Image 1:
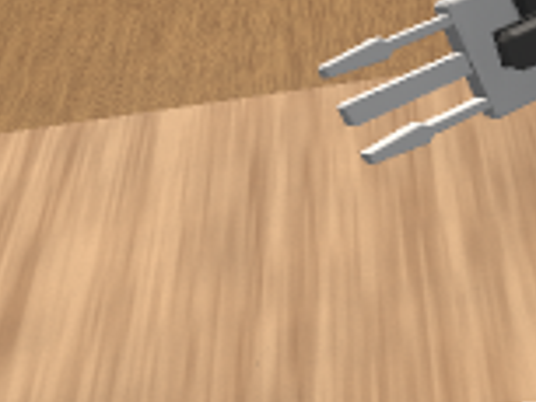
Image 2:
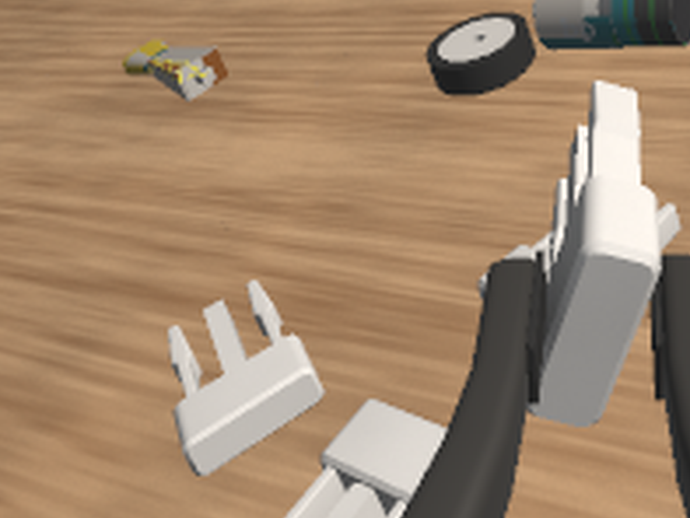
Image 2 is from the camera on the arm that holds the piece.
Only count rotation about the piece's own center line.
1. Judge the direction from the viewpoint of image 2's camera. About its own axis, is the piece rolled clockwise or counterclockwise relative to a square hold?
Clockwise

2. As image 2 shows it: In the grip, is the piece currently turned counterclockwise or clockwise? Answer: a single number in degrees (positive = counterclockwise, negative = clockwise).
-19.1

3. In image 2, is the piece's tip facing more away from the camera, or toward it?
Away

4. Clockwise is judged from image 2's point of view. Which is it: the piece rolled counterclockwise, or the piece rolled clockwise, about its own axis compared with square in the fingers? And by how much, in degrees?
19.1 degrees clockwise
